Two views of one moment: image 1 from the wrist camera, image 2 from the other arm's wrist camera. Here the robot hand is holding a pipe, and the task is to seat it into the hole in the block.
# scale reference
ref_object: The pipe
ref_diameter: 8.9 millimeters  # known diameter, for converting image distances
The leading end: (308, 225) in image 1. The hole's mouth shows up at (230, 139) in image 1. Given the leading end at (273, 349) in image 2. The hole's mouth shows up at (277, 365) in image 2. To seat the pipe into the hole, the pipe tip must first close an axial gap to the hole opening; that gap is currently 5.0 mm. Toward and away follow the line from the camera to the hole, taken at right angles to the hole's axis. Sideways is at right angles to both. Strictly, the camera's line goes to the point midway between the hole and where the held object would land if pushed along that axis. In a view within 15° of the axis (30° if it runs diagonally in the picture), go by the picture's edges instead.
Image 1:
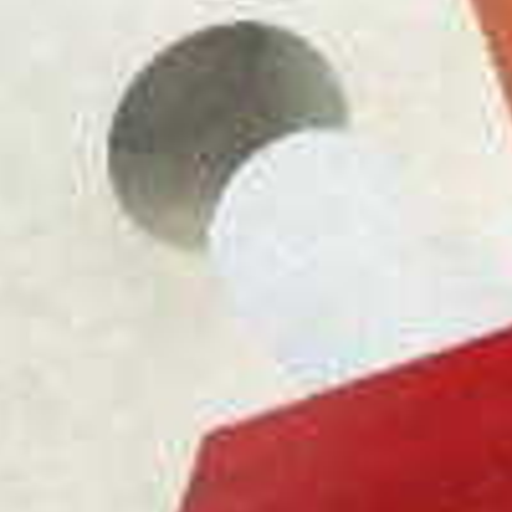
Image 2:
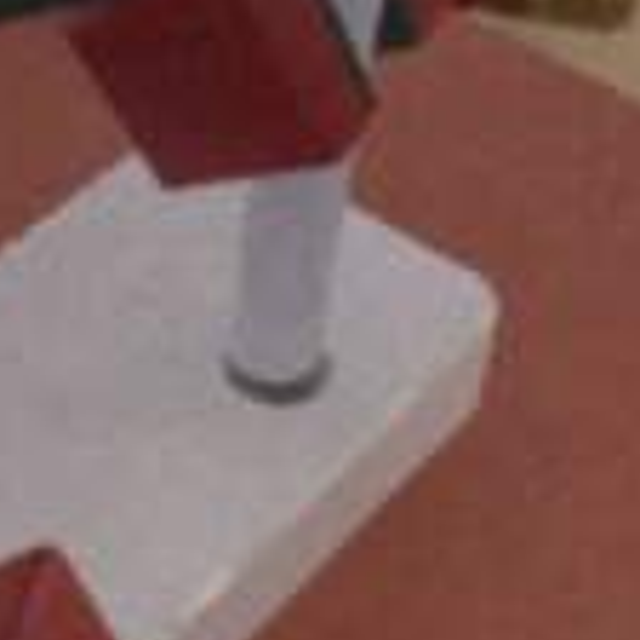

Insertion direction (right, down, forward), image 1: [-0.43, -0.29, 0.85]
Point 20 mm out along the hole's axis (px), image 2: (295, 213)
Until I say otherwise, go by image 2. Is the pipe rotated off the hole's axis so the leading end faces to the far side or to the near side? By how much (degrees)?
0°
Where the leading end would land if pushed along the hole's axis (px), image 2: (269, 385)
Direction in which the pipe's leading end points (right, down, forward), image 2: [-0.08, 0.56, 0.82]
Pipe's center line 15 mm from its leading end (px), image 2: (290, 234)
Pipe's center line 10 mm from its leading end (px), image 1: (397, 325)
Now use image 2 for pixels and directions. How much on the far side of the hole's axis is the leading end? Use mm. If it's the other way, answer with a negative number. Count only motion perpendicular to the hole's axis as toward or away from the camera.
-3.0
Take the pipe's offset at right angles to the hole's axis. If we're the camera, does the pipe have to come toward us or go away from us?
away from us
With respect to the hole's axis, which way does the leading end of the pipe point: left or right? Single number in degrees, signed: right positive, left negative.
-1
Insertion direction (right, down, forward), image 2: [-0.06, 0.57, 0.82]
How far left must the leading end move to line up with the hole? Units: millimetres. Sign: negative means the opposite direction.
-0.6
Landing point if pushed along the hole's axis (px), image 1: (271, 179)
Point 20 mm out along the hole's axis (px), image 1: (393, 344)
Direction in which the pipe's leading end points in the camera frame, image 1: [-0.45, -0.28, 0.85]
